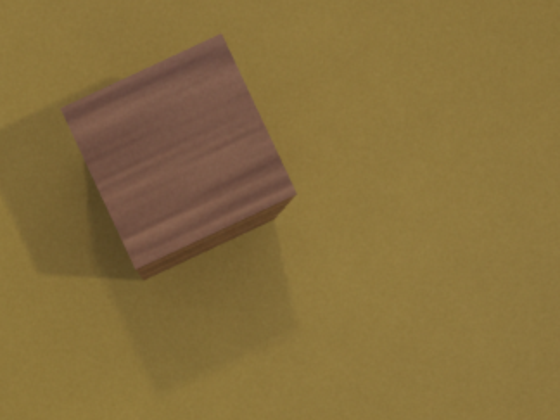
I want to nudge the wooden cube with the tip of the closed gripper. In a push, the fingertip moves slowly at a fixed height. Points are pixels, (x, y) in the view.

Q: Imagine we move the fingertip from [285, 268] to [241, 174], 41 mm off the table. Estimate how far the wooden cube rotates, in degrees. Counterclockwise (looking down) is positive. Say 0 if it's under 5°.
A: 28
